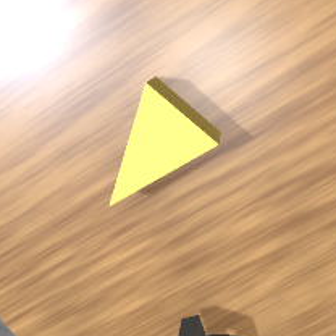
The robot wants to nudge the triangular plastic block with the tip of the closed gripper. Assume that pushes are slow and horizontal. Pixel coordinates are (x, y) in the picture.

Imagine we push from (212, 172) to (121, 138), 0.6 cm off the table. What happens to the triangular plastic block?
It slides, and turns clockwise by about 25° (seen from above).
